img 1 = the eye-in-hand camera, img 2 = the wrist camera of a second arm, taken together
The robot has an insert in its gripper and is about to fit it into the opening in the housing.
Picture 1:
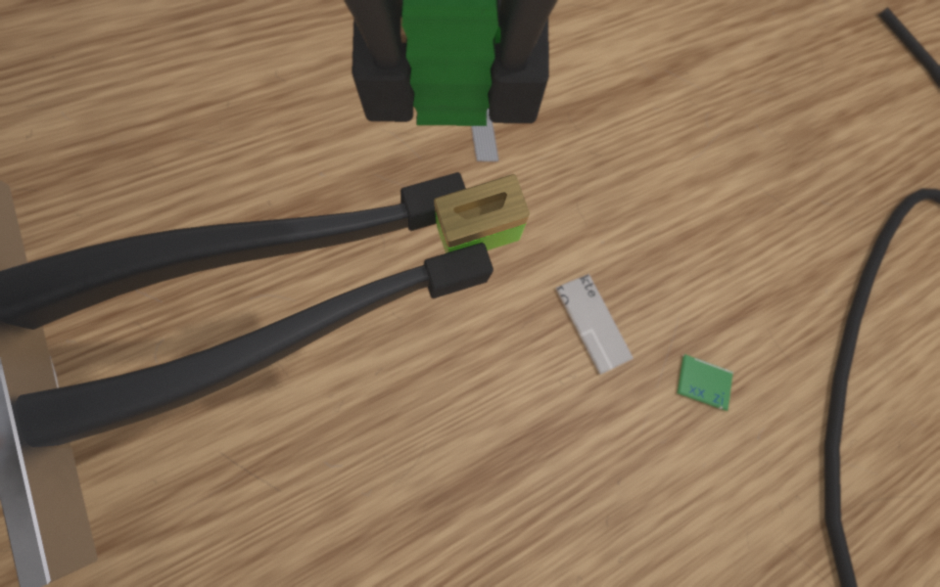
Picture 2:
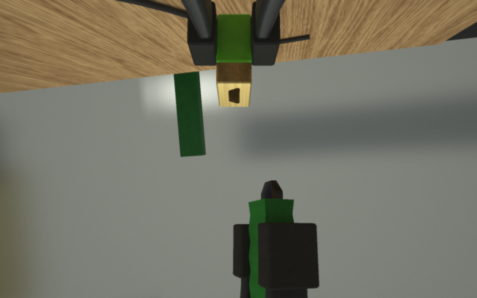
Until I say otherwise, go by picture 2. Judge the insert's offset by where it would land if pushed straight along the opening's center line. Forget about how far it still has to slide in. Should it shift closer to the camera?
No

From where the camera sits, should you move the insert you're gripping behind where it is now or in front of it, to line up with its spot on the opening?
Behind

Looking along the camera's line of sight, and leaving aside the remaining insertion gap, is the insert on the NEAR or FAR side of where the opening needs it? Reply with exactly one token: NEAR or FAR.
NEAR

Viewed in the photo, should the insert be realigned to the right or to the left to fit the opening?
Left
